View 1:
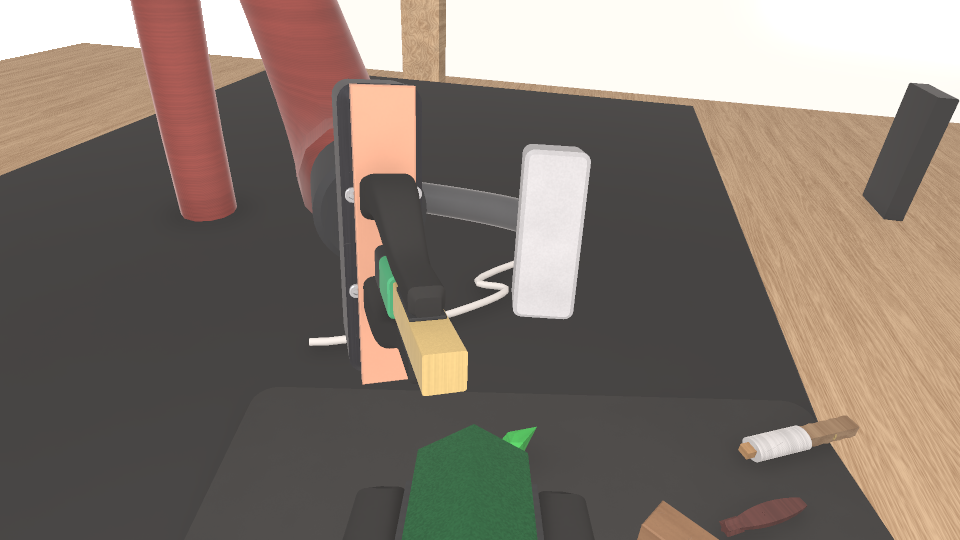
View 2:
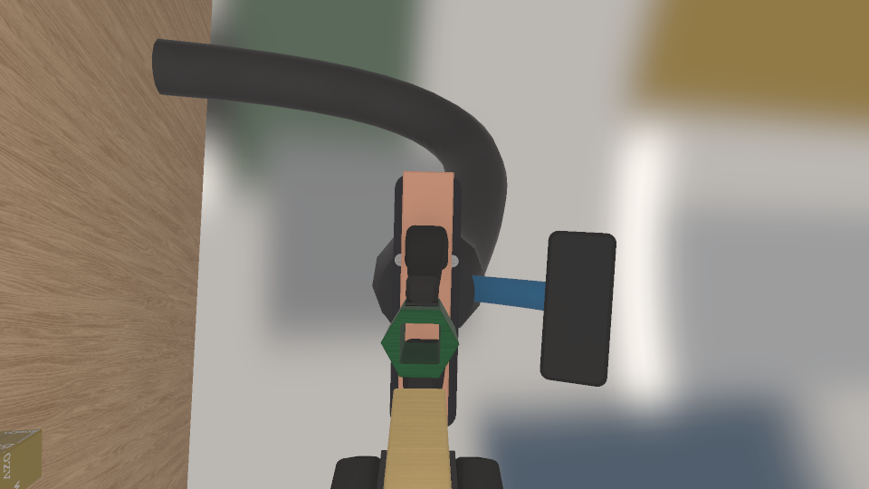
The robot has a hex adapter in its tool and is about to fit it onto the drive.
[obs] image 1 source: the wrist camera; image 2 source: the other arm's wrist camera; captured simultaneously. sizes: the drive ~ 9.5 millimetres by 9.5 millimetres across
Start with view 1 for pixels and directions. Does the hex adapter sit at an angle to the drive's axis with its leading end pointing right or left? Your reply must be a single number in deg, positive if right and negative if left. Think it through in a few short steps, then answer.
Leading end at (472, 476)
10 mm back along its center line: (470, 524)
If it were straight, that would be at (491, 523)
The difference has a component of 19.4 px left
At about 7.35 px/mm, that's 19.4 / 7.35 = 2.6 mm
Its tail end leans asin(2.6 / 10) = 15° that way, so its leading end points right
=> 15

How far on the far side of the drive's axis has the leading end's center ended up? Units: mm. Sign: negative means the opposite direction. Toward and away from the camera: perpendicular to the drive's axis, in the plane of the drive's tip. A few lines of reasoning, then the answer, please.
View 1: leading end at (472, 476), drive at (445, 373)
View 2: leading end at (420, 343), drive at (419, 410)
Let g be the gap along the axis, d the offset away from view 1's camera, and s the offset to the right in view 1
s ≈ -2.7 mm
In view 1 it looks 16.0 mm out along the axis: 0.54 g + 0.84 d + 0.02 s = 16.0
In view 2 it looks -0.1 mm across the axis (right is positive): -0.94 d + 0.35 s = -0.1
Solving: g = 31.1 mm, d = -0.9 mm
=> -0.9

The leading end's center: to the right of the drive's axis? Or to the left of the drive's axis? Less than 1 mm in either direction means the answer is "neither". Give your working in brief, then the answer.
Leading end at (472, 476), drive at (445, 373)
Gap along the axis ≈ 30.9 mm
Pushed straight on, it lands at (431, 375)
Its miss has a component of 13.4 px left
Scale that way ≈ 4.97 px/mm
Offset = 13.4 / 4.97 = 2.7 mm
=> left

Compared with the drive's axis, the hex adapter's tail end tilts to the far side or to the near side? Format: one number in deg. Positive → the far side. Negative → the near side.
-7

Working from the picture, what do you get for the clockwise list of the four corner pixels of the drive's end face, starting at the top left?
(422, 355), (468, 350), (466, 390), (422, 396)

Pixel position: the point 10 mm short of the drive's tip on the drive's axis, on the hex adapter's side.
(457, 400)

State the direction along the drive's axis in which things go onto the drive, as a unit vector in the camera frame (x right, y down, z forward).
[-0.29, -0.35, 0.89]

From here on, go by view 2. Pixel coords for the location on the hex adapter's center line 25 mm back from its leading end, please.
(422, 326)

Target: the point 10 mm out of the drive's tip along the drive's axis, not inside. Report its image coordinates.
(419, 381)

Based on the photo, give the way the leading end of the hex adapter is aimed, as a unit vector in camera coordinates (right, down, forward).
[0.01, 0.02, -1.00]

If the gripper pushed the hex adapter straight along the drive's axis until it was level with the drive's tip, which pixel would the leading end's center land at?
(418, 423)
